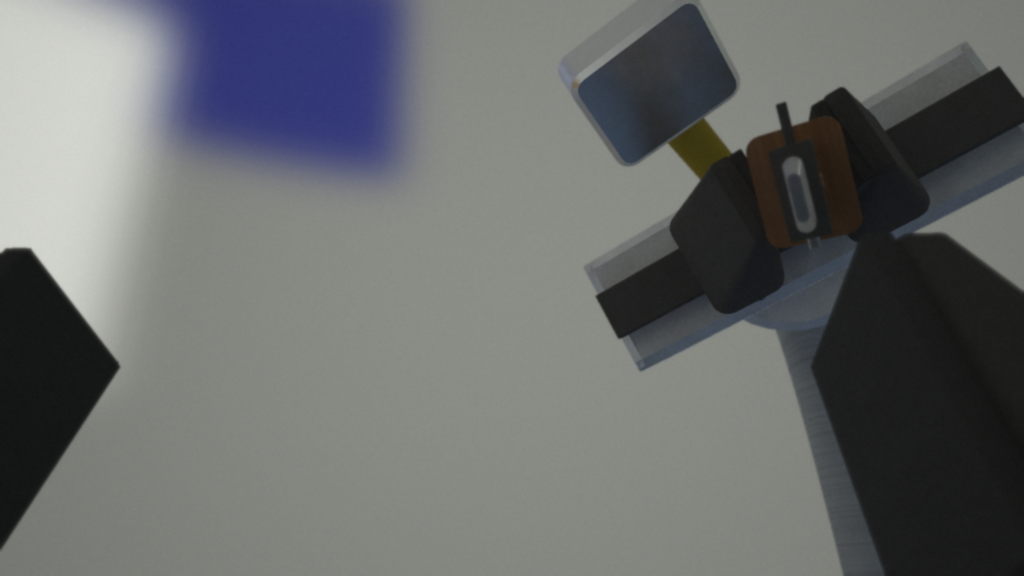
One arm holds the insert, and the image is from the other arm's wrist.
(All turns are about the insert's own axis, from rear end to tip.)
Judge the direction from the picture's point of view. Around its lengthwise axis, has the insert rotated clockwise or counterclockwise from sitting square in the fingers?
Clockwise
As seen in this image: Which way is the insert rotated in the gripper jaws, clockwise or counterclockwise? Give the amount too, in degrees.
16.0° clockwise
